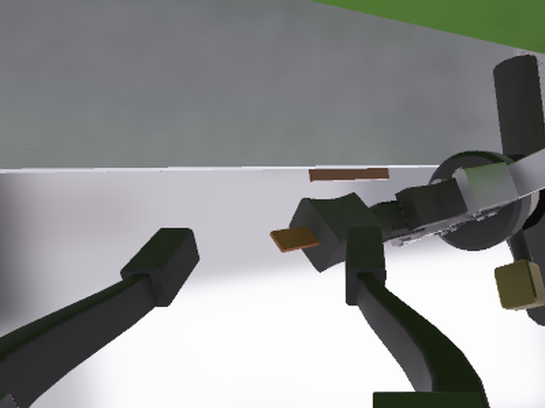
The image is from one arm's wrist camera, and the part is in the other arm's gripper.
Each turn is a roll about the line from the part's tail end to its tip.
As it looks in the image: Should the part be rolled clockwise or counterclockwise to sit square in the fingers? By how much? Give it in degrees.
Clockwise, 25.2 deg
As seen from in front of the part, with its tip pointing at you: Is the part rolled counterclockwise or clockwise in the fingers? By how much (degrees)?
Counterclockwise, 25.2 deg
